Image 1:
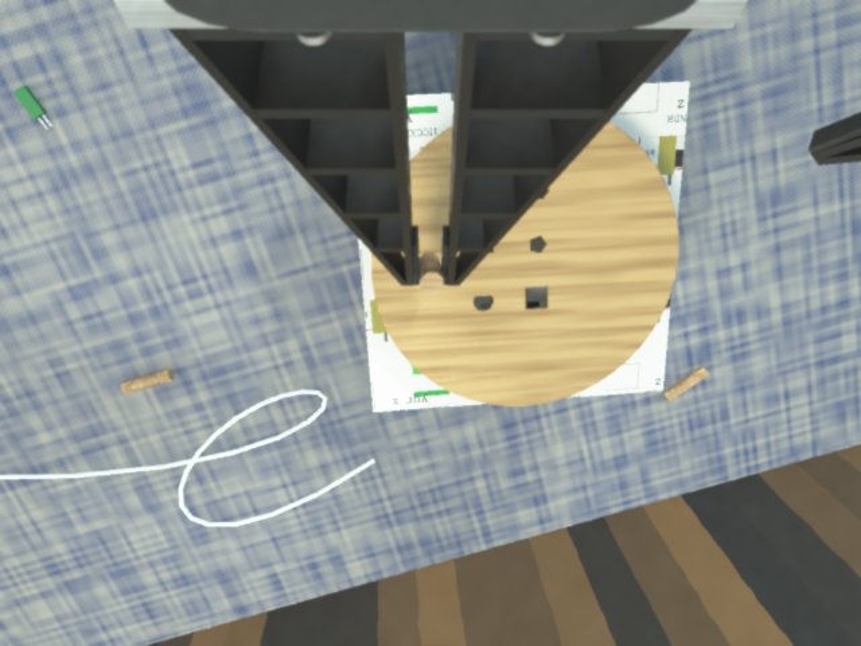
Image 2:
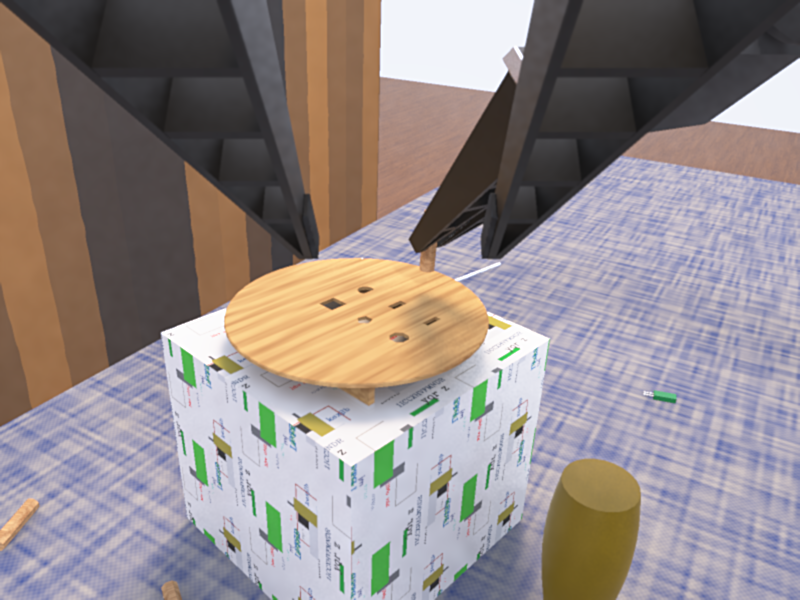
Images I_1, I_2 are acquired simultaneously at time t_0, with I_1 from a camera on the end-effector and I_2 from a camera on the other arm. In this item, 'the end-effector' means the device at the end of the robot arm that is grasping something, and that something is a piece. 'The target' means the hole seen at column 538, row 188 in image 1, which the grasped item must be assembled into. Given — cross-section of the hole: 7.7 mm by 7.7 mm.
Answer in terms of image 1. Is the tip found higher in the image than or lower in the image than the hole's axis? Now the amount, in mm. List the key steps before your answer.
Tip at (428, 261), hole at (538, 188)
Gap along the axis ≈ 10.6 mm
Pushed straight in, it lands at (426, 254)
Its miss has a component of 64.8 px down in the image
Scale that way ≈ 2.88 px/mm
Offset = 64.8 / 2.88 = 22.5 mm
Final answer: lower, 22.5 mm
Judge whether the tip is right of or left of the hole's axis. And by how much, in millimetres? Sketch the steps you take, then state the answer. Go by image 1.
Tip at (428, 261), hole at (538, 188)
Gap along the axis ≈ 10.6 mm
Pushed straight in, it lands at (426, 254)
Its miss has a component of 109.8 px left
Scale that way ≈ 2.87 px/mm
Offset = 109.8 / 2.87 = 38.3 mm
Final answer: left, 38.3 mm
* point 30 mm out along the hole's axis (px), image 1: (561, 202)
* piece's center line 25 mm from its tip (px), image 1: (431, 281)
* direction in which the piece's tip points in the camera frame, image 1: [-0.04, -0.33, 0.94]
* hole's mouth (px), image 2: (399, 337)
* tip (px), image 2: (426, 269)
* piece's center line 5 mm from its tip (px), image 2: (427, 258)
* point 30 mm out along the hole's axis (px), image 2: (401, 268)
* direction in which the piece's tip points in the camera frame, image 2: [-0.07, 0.89, 0.44]
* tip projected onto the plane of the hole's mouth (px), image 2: (425, 290)
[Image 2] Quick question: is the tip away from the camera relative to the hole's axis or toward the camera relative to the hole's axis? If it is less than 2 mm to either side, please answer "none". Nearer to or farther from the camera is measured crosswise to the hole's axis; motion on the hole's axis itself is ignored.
away
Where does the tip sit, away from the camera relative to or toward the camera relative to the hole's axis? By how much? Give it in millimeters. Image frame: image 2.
away, 43.2 mm
